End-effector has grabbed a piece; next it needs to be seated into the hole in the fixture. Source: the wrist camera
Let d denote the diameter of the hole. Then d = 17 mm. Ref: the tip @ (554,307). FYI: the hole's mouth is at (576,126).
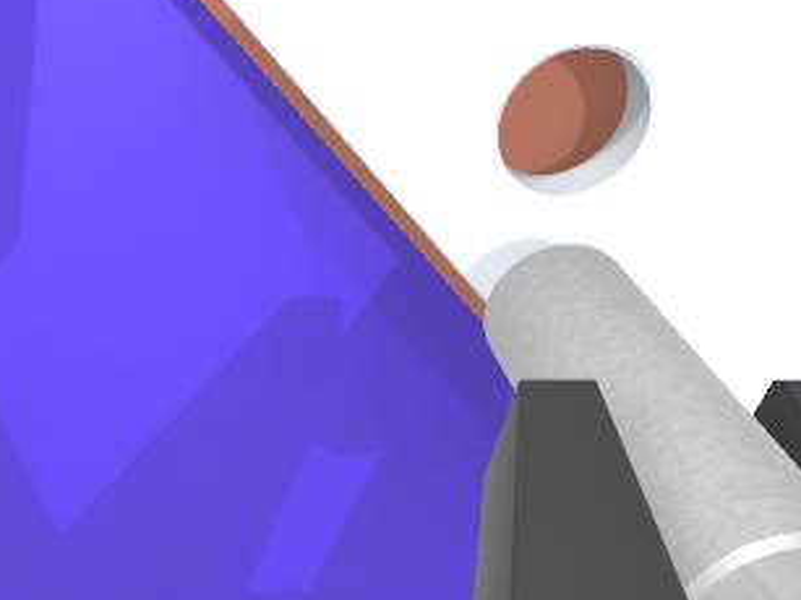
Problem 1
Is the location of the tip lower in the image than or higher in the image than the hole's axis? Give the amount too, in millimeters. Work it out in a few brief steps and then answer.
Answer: Tip at (554,307), hole at (576,126)
Gap along the axis ≈ 6.9 mm
Pushed straight in, it lands at (536,282)
Its miss has a component of 160.0 px down in the image
Scale that way ≈ 8.32 px/mm
Offset = 160.0 / 8.32 = 19.2 mm
Final answer: 19.2 mm lower
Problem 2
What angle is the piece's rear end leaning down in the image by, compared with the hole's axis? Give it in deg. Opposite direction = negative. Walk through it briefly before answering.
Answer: Tip at (554,307)
50 mm back along its center line: (746,577)
If it were straight, that would be at (746,577)
The difference has a component of 0.0 px down in the image
At about 10.32 px/mm, that's 0.0 / 10.32 = 0.0 mm
Its rear end leans asin(0.0 / 50) = 0° that way
Final answer: 0
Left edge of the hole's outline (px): (500,126)
